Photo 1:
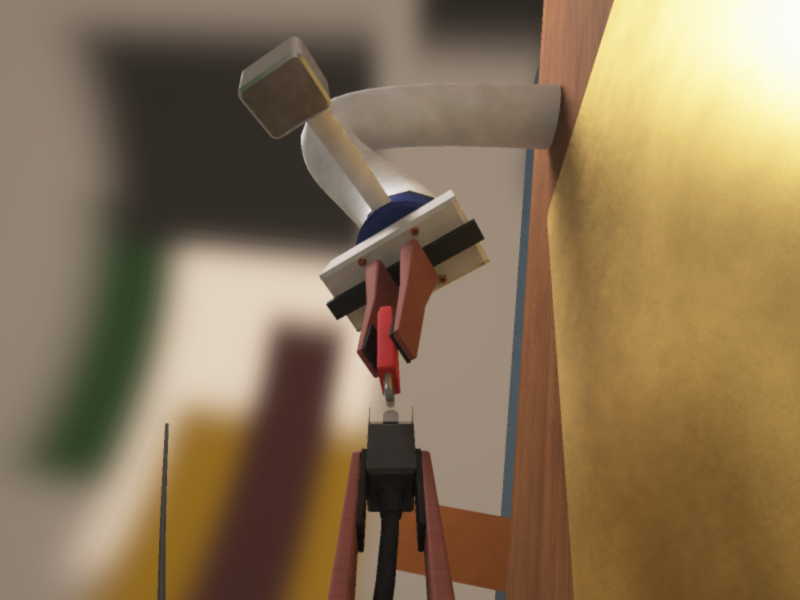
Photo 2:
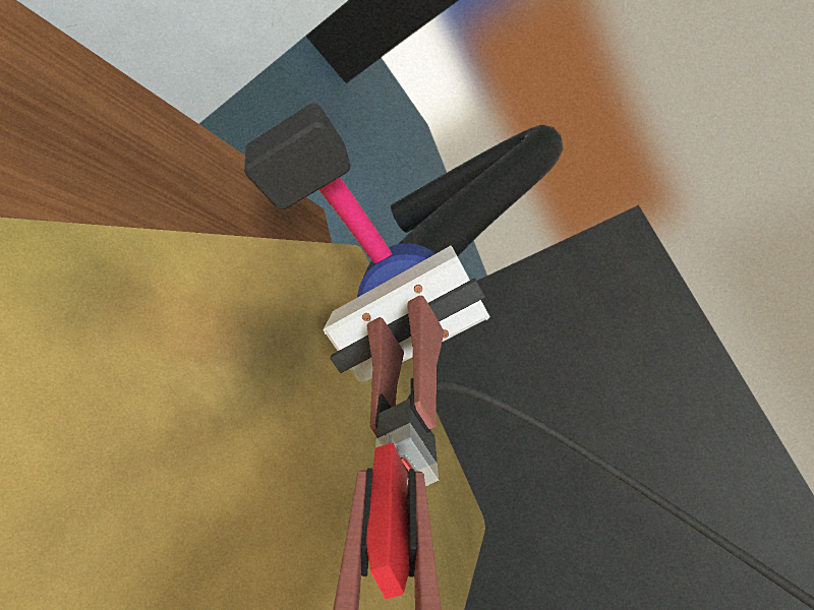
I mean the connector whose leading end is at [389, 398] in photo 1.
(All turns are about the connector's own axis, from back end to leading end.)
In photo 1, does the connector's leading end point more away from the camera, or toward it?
toward

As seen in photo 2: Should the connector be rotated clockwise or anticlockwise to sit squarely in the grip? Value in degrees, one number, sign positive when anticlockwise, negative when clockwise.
-23

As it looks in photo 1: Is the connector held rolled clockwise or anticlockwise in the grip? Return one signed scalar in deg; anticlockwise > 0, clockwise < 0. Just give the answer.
-23

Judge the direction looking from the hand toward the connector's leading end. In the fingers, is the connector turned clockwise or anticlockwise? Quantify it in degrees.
anticlockwise, 23°
